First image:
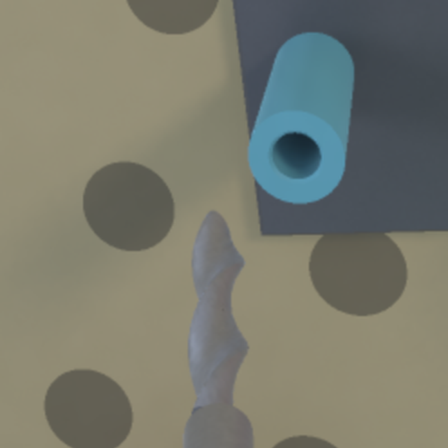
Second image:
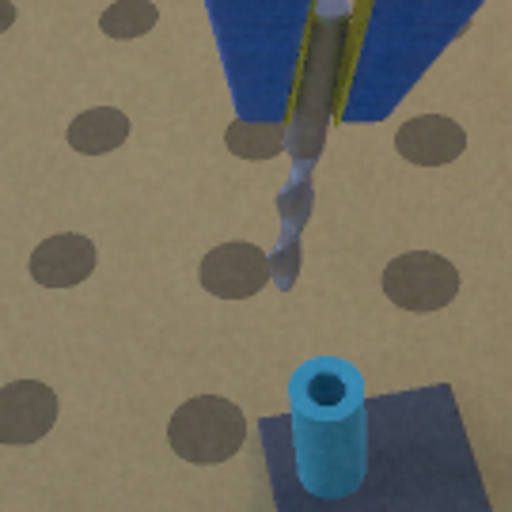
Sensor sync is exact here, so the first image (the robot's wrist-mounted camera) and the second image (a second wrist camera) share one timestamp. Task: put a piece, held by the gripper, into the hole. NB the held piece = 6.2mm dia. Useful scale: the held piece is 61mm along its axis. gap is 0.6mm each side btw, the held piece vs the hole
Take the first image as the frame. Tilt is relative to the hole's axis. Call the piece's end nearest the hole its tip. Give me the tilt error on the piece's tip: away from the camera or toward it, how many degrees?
Away from the camera, 2°
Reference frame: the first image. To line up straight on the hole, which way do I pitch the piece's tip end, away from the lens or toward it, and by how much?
Toward the lens, 2°
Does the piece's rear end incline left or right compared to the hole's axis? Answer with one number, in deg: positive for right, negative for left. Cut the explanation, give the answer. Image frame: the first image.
+9
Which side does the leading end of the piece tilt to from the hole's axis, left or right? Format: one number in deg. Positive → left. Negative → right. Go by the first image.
+9
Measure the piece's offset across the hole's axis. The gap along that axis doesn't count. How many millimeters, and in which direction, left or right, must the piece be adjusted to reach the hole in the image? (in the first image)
7.4 mm, right
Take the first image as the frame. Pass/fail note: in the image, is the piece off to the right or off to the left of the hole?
Off to the left
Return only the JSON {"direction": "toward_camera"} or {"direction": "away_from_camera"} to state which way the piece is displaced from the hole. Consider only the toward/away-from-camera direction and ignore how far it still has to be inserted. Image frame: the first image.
{"direction": "toward_camera"}
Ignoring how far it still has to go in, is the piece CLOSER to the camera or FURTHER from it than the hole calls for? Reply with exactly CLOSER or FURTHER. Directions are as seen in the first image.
CLOSER
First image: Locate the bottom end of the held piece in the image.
(218, 233)
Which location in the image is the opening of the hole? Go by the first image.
(296, 157)
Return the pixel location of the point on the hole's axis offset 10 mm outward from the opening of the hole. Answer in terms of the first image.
(289, 189)
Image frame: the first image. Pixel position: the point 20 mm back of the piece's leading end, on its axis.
(218, 335)
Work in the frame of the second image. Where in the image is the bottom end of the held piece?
(280, 279)
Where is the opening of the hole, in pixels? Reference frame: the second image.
(326, 388)
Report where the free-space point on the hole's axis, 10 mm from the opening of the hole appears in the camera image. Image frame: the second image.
(324, 361)
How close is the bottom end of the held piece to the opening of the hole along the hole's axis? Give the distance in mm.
31.3 mm
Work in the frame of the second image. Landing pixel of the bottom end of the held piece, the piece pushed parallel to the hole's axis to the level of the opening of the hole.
(290, 371)
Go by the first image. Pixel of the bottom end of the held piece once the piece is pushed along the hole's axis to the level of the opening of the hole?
(252, 124)
